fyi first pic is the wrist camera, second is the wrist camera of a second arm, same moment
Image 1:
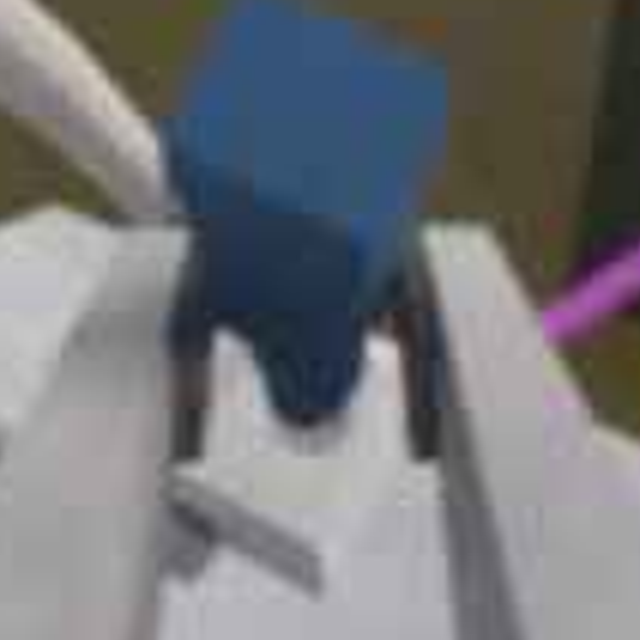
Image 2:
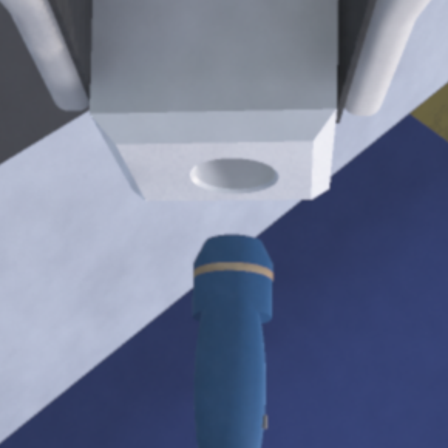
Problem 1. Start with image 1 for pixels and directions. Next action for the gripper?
It's lined up and straight, so slide it straight in.
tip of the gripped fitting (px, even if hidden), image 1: (307, 393)
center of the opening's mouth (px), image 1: (307, 412)
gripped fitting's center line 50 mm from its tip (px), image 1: (307, 212)
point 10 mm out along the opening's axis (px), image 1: (307, 386)
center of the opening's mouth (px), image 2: (234, 176)
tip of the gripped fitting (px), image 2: (233, 243)
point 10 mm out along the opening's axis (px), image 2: (232, 267)
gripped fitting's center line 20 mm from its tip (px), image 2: (230, 427)
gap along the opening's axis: 0.73 cm
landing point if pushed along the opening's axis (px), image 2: (234, 176)
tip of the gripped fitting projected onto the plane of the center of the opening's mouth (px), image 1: (307, 412)
